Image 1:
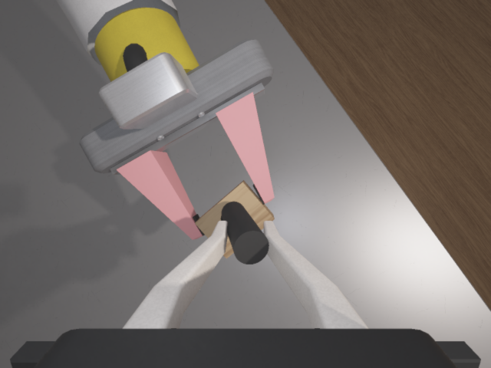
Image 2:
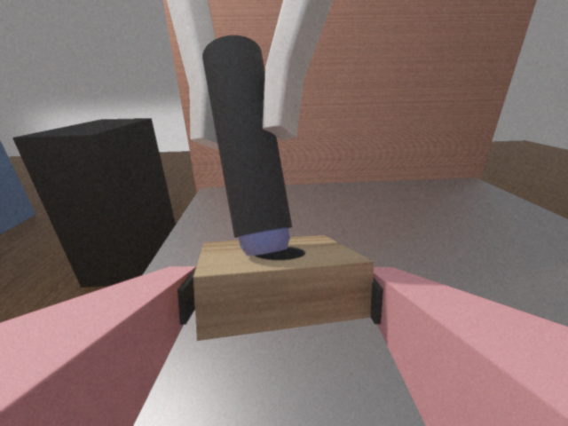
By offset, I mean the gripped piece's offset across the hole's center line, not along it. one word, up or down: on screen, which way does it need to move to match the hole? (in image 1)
down
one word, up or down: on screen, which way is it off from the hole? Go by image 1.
up
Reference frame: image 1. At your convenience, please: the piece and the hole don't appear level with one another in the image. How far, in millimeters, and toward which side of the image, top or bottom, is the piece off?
Toward the top, 6.6 mm
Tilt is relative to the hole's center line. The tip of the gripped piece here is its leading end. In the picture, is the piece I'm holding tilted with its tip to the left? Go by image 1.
Yes
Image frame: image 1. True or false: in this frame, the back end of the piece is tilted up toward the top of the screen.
False
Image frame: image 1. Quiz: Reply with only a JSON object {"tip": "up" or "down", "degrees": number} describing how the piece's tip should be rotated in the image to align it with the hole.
{"tip": "down", "degrees": 6}
